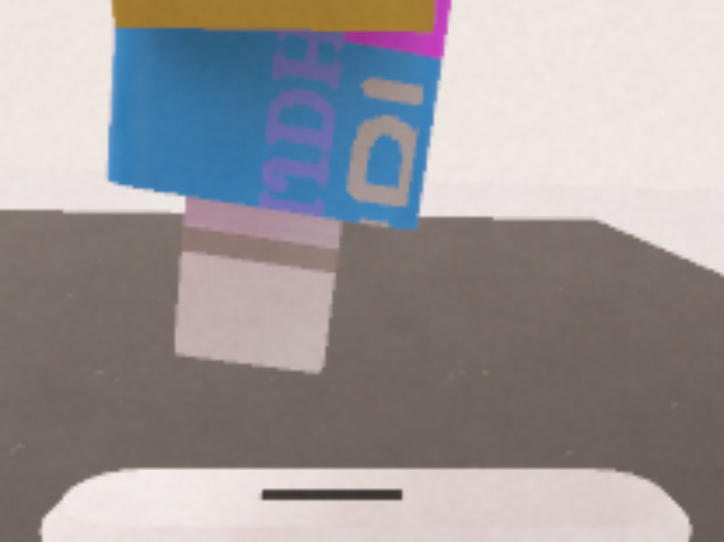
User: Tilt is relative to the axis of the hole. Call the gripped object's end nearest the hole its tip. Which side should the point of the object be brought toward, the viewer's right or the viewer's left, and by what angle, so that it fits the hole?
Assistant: The viewer's right, 10°
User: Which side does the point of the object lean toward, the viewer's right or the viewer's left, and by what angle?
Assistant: The viewer's left, 10°
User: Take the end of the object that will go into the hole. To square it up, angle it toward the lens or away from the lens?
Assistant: Away from the lens
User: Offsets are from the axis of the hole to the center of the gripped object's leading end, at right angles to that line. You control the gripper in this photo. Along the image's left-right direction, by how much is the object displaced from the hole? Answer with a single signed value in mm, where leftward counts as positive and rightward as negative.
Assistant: +5 mm
